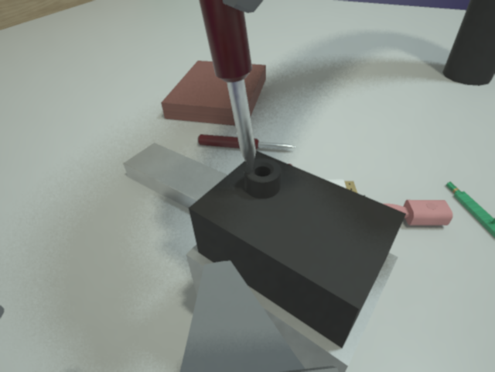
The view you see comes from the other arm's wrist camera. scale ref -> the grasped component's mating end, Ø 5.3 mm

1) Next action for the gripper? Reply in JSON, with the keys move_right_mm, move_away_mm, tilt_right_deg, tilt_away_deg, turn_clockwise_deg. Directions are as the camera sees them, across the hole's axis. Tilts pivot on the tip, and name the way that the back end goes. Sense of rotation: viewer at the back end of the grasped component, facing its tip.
{"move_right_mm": 4.1, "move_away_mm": 2.6, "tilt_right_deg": 7, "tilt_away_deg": -2, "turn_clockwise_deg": 0}
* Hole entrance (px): (262, 169)
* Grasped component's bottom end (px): (251, 169)
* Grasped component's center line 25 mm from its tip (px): (240, 108)
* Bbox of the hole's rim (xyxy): [254, 163, 270, 174]
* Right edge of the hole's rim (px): (270, 169)
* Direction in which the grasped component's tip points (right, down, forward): [0.14, 0.77, 0.63]
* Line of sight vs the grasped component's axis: 53 degrees
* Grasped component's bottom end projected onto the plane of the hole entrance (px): (251, 173)
